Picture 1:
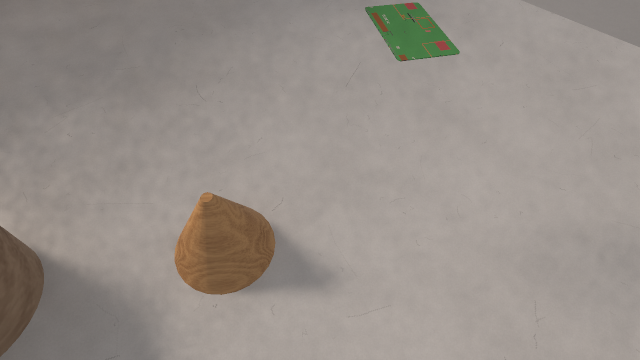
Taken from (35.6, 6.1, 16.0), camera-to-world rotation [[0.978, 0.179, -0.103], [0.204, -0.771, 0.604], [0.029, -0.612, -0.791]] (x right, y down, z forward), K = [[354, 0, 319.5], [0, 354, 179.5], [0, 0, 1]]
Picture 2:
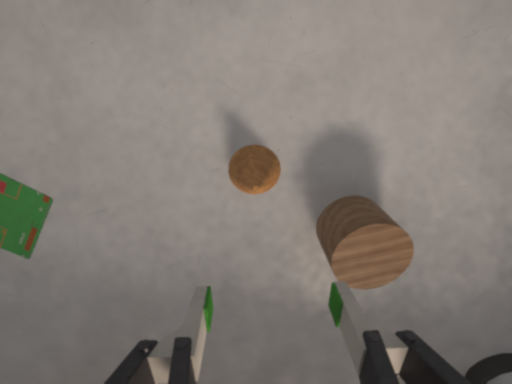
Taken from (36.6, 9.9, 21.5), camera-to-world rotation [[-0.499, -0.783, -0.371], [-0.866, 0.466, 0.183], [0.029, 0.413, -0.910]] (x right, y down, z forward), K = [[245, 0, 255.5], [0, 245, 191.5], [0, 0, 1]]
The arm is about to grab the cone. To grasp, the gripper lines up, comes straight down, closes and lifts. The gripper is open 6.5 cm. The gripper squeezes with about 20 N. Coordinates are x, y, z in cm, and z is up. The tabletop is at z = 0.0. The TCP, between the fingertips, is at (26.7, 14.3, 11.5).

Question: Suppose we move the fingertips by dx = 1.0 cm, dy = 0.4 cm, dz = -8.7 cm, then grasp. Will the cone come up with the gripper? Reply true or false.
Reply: false

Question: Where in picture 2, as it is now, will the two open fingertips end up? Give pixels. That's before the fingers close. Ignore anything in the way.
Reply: (215, 210) and (290, 208)

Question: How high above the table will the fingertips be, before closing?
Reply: 2.8 cm
